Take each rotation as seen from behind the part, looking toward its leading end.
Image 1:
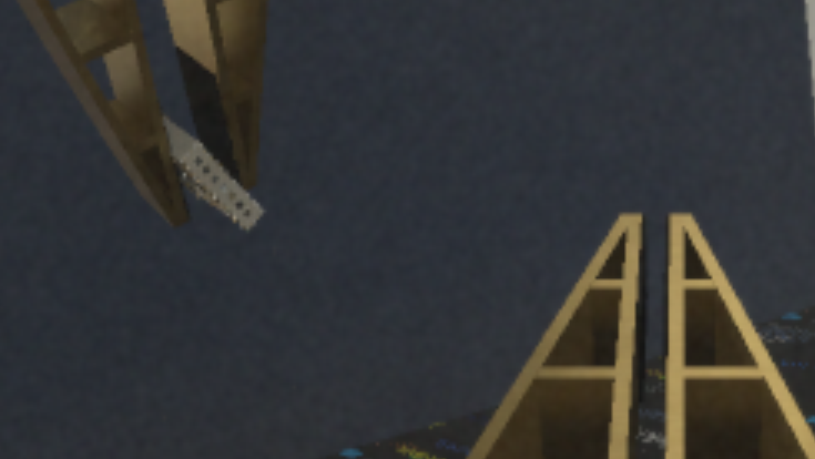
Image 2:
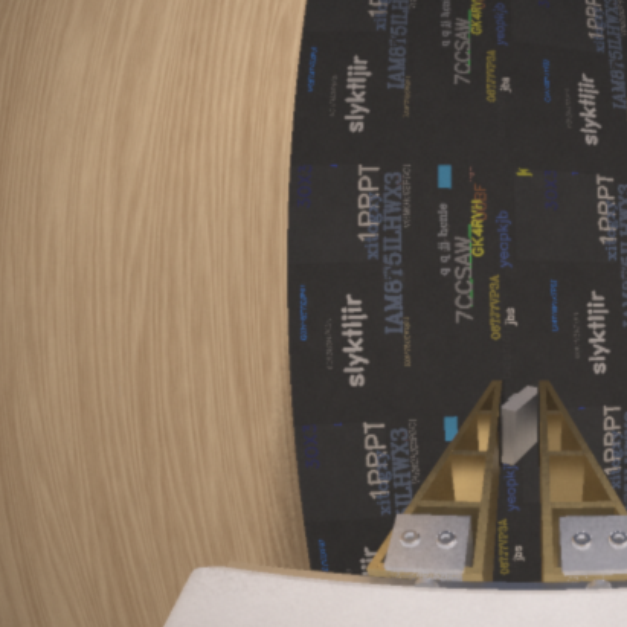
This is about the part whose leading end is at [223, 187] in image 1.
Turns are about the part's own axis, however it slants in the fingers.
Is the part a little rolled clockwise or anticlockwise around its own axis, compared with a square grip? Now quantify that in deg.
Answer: 23° clockwise
